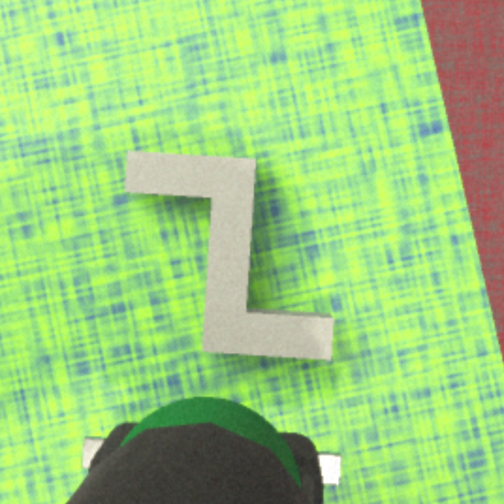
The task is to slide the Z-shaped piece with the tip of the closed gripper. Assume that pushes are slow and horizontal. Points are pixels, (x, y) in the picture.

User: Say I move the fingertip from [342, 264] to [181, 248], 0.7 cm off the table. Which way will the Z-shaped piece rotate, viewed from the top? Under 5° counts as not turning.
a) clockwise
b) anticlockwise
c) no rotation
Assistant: c
